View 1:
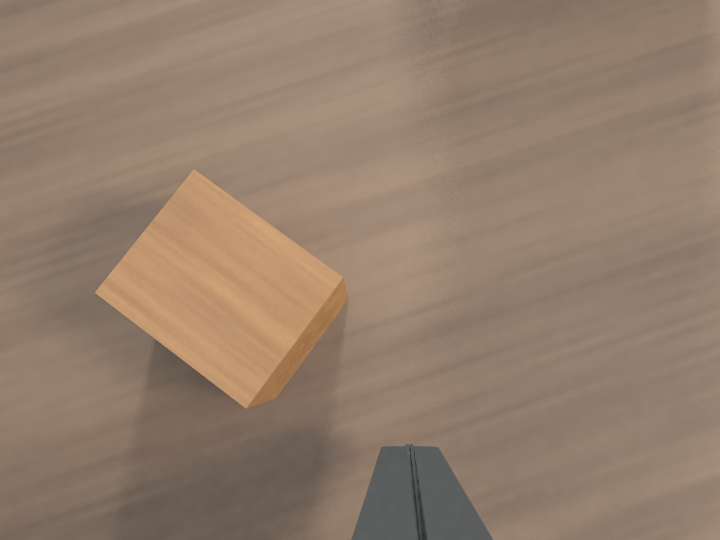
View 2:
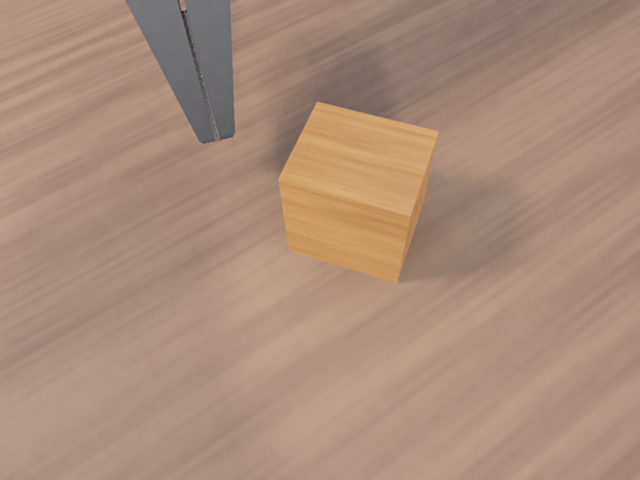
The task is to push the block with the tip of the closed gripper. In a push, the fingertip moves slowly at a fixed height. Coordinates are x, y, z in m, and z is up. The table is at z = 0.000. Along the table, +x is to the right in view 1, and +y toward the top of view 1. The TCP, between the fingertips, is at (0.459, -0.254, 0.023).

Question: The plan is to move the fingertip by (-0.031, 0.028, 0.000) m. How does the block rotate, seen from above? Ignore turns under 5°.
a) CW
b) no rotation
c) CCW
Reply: b

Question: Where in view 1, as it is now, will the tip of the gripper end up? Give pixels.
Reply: (276, 331)

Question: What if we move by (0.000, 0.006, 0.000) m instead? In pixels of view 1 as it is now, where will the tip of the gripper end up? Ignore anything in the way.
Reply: (408, 428)
